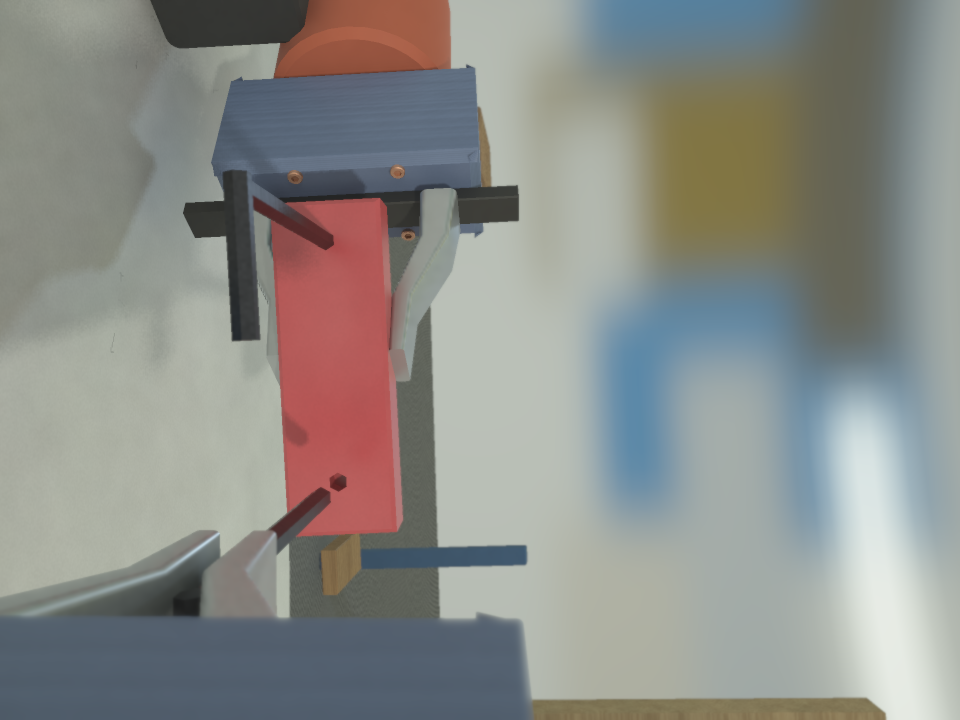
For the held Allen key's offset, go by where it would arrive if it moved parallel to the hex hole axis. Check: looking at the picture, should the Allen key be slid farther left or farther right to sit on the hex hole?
Farther left
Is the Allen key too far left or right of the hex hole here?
right
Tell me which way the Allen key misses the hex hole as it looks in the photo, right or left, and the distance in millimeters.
Right, 1.8 millimeters
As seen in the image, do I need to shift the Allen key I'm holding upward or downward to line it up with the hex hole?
downward
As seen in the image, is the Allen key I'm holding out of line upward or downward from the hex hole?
upward
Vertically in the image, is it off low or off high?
High
